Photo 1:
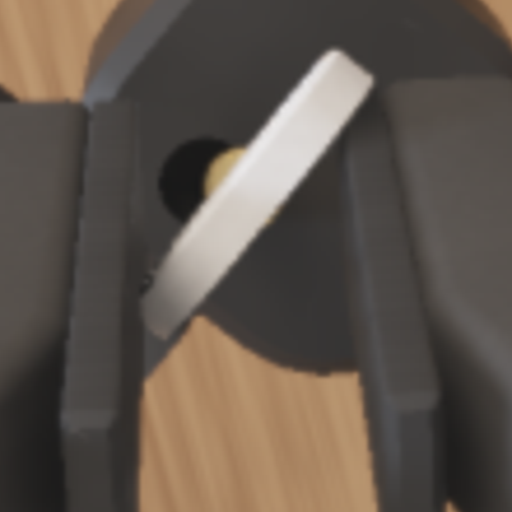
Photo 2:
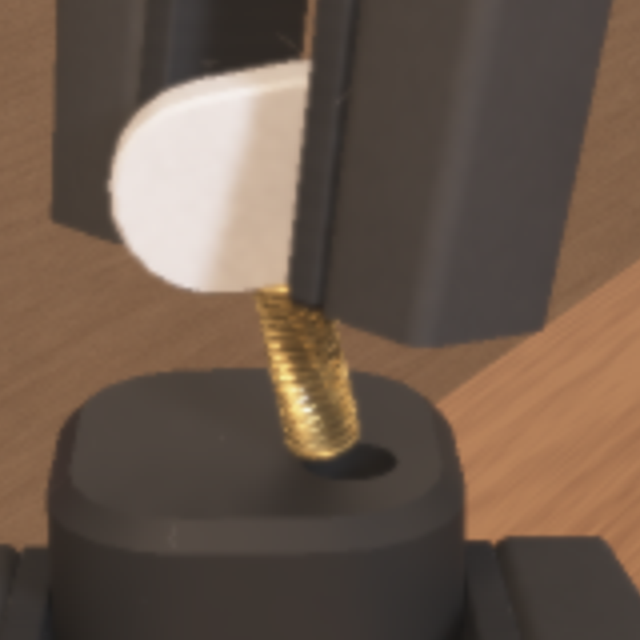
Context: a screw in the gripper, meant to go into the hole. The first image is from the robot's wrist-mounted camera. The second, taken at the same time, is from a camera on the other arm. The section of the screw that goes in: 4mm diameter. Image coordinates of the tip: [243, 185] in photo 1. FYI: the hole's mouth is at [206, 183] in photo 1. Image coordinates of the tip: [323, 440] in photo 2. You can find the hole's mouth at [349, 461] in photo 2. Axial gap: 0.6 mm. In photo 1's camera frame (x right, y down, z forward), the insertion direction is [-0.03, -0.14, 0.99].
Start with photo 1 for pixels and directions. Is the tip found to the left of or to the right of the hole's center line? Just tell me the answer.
Right
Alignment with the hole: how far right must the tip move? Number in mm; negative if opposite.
-2
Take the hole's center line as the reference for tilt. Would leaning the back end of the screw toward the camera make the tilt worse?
Yes
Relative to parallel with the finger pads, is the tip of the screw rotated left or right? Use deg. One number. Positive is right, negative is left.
-1
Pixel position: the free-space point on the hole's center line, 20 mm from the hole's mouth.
[208, 297]
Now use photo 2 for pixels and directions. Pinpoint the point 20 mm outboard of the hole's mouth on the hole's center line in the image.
[350, 90]
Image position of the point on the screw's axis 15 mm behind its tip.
[269, 190]
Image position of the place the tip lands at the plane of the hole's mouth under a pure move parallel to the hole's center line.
[323, 450]
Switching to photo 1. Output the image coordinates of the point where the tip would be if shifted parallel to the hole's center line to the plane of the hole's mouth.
[243, 182]
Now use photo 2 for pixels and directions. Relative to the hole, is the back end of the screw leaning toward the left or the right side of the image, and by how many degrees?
Toward the left side, 10 degrees
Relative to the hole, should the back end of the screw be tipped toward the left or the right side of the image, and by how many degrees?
Toward the right side, 10 degrees
